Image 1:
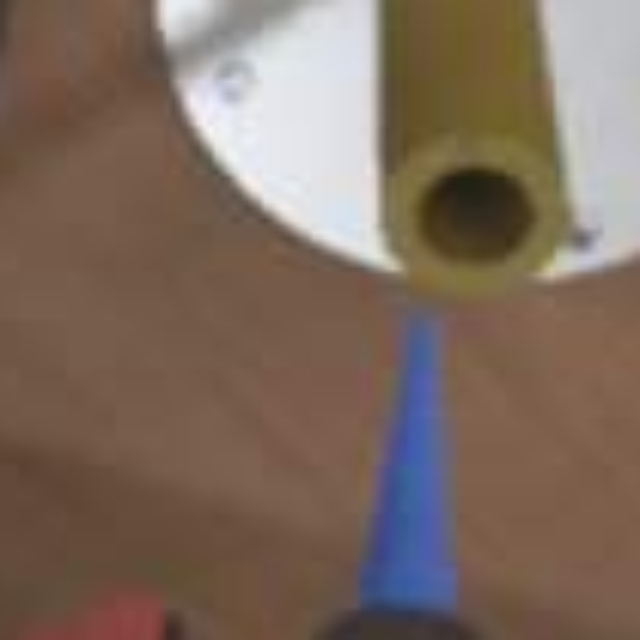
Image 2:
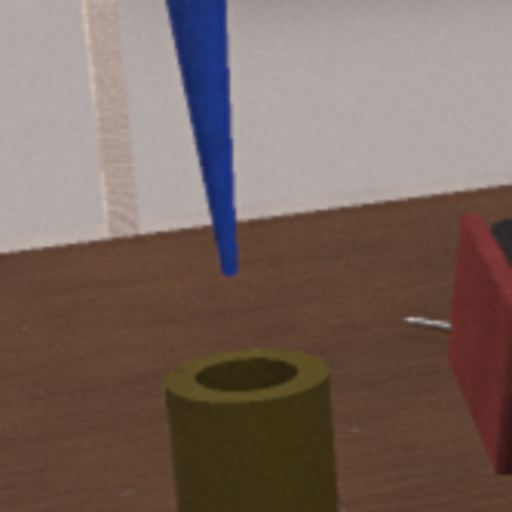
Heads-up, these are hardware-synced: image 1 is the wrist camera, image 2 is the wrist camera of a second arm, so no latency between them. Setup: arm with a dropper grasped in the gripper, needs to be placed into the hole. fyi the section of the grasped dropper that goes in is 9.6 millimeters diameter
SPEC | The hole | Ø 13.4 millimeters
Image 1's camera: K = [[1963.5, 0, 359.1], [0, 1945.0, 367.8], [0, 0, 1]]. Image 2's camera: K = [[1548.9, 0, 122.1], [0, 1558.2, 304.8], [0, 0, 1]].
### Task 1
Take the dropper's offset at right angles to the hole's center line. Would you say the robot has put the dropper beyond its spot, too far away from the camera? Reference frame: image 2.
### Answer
No
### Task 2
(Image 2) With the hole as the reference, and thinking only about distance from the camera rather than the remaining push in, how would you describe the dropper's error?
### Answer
Closer to the camera than the target
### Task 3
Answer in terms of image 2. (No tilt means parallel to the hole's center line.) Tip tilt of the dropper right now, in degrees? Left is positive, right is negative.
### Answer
-2.2°
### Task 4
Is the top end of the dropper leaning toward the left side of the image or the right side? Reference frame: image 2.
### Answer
Left side
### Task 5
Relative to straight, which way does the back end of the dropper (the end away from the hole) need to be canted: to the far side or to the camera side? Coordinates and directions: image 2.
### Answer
Far side
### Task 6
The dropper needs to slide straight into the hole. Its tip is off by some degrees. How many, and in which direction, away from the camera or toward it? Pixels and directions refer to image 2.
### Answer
2.8 degrees, away from the camera.
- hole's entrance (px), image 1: [474, 217]
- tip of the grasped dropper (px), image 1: [423, 315]
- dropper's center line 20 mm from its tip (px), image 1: [416, 437]
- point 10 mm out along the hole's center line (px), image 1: [479, 270]
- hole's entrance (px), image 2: [246, 374]
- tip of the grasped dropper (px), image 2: [230, 273]
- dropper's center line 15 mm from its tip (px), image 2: [215, 153]
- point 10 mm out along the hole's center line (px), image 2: [240, 299]
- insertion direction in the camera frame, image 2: [0.10, 0.96, 0.26]
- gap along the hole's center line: 15.2 mm
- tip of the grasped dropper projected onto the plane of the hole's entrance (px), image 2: [240, 390]
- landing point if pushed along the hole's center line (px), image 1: [420, 234]
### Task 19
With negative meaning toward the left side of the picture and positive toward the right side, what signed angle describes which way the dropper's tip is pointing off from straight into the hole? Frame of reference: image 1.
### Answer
+3.5°
